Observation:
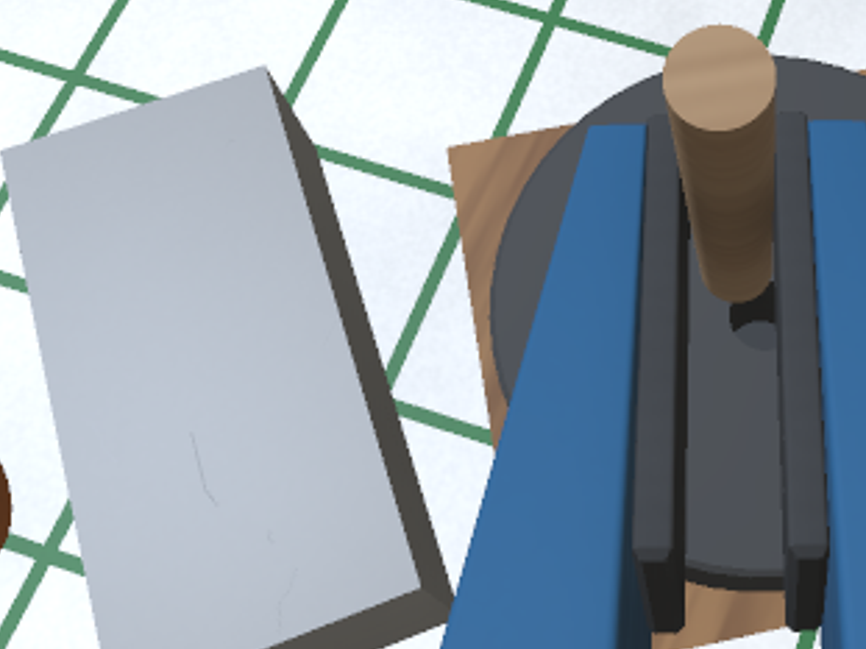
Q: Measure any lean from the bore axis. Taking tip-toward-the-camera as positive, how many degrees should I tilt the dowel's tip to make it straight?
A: 5 degrees
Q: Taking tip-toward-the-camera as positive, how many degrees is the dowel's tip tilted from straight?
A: -5 degrees
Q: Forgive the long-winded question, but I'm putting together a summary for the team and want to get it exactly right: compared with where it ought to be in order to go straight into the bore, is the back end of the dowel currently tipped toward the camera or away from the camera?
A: Toward
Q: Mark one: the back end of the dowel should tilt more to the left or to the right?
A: right
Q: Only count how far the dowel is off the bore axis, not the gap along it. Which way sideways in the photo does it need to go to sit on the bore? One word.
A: right
